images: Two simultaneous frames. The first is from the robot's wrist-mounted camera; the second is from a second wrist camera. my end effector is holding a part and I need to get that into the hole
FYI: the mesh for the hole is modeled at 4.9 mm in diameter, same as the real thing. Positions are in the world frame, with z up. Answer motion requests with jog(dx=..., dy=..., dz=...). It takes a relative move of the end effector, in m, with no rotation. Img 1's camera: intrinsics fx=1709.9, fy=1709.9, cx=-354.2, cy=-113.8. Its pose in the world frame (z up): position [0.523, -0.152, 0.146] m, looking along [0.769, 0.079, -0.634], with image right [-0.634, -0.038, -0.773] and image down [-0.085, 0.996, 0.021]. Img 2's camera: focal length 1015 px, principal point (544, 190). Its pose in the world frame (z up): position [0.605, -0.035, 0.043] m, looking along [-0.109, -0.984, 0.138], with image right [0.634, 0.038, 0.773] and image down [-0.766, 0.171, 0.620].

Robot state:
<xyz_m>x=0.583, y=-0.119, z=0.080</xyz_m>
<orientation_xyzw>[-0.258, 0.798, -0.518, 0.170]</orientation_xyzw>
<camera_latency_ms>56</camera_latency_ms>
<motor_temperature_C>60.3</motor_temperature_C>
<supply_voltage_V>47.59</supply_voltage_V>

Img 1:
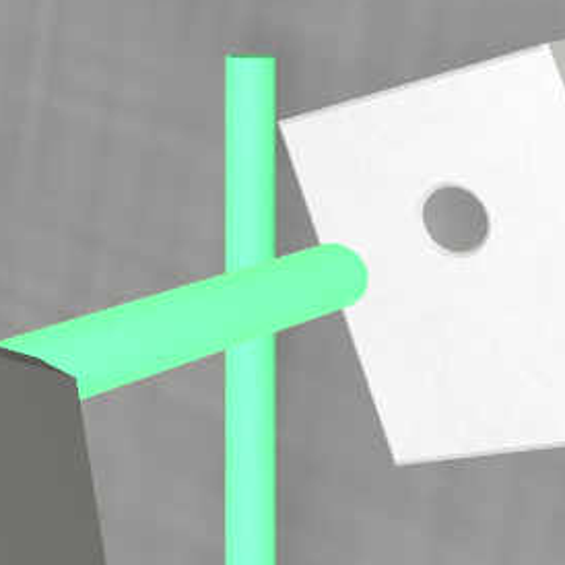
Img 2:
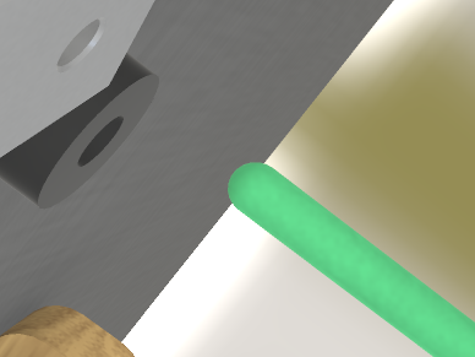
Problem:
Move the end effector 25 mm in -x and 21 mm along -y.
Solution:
jog(dx=-0.025, dy=-0.021, dz=0.000)

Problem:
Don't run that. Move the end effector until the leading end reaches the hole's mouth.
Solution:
jog(dx=0.000, dy=-0.001, dz=-0.016)
